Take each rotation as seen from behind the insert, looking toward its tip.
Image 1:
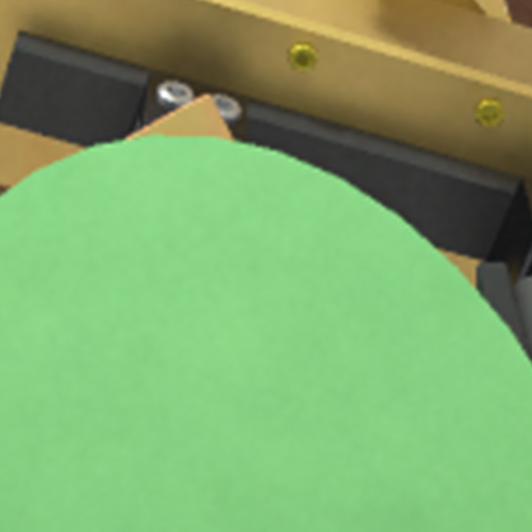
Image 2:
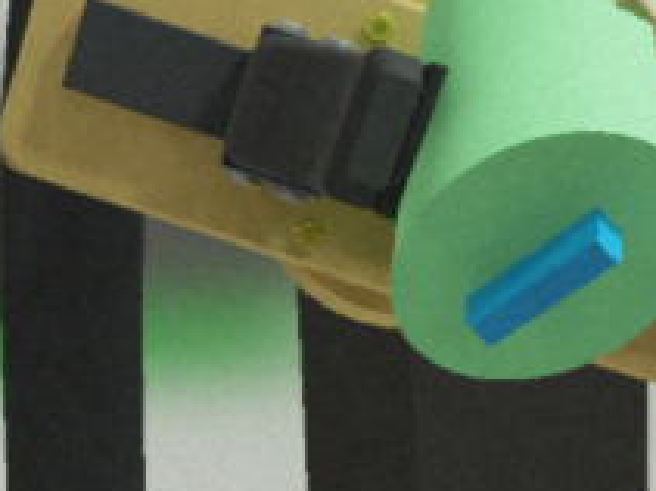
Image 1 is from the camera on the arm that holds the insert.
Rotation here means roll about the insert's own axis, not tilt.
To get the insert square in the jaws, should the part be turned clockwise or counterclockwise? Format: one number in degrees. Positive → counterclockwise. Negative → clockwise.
-28
